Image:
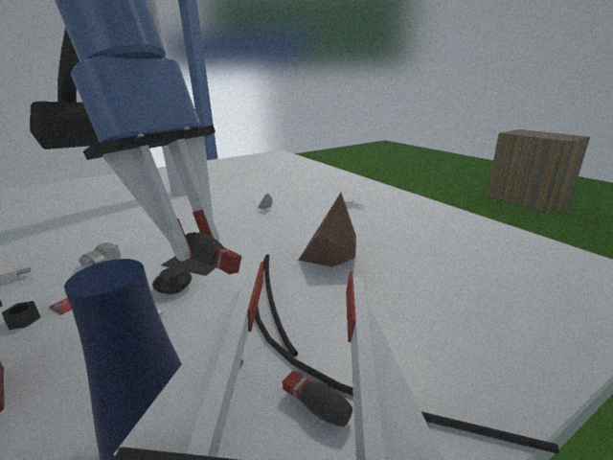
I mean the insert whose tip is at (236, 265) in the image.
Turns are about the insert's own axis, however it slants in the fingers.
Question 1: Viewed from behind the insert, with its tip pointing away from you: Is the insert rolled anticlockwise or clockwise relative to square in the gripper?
Anticlockwise
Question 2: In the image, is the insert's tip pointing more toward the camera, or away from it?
Toward
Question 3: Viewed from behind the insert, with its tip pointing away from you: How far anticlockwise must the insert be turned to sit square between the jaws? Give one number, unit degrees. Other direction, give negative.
-19
